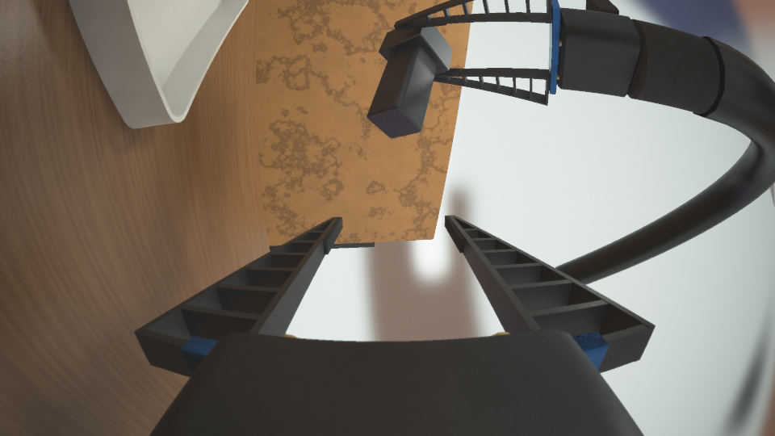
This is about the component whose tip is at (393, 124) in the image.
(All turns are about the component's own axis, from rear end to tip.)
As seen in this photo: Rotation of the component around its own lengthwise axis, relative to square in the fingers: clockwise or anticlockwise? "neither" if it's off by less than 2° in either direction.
Anticlockwise
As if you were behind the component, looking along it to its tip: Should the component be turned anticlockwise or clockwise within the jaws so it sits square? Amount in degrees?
Anticlockwise, 17.1°
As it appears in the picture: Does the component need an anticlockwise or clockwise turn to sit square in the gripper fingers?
Clockwise
